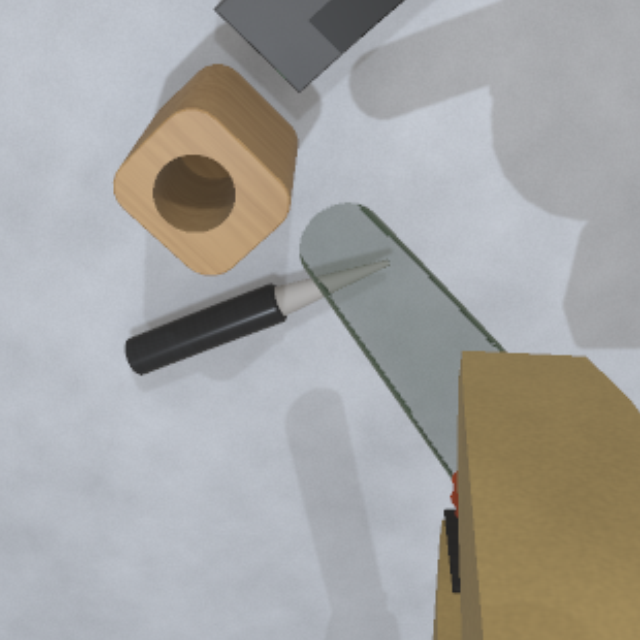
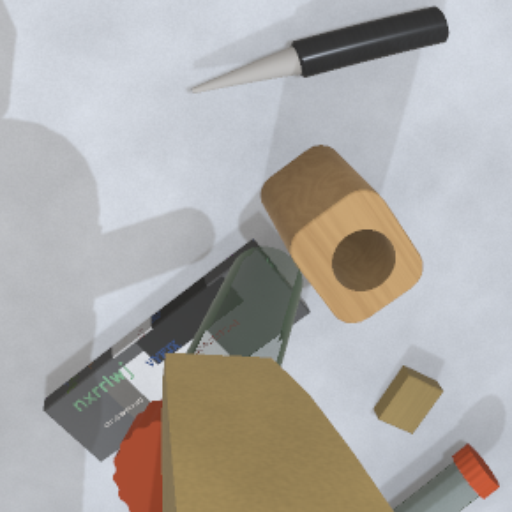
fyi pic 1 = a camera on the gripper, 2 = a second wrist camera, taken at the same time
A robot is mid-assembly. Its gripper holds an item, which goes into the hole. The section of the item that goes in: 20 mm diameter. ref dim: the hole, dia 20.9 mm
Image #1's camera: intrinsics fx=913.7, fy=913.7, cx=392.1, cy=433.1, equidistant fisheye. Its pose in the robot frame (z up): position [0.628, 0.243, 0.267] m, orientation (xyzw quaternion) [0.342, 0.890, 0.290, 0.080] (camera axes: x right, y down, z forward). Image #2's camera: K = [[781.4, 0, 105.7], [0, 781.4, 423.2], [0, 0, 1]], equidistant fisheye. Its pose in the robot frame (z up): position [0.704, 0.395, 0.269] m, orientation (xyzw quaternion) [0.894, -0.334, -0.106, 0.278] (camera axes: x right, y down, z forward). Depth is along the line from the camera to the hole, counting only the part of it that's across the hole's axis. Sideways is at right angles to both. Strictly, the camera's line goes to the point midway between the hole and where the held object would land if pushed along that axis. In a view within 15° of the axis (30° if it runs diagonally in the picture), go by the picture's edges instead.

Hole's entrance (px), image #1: [194, 194]
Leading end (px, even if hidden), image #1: [341, 242]
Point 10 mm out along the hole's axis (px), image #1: [188, 208]
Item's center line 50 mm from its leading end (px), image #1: [431, 352]
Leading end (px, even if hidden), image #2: [266, 280]
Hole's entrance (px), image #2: [364, 260]
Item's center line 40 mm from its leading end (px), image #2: [241, 343]
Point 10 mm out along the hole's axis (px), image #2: [373, 274]
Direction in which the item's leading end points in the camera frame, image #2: [0.32, -0.51, 0.80]
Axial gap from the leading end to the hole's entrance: 26.0 mm
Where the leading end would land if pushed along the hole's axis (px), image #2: [250, 244]
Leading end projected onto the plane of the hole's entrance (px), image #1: [340, 202]
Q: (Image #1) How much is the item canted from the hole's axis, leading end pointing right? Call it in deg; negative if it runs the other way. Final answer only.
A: -18.2
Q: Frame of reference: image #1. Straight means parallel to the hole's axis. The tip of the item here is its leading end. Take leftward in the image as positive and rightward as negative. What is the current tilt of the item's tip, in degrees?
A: 18.2°
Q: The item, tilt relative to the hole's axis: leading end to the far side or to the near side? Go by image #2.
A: Far side
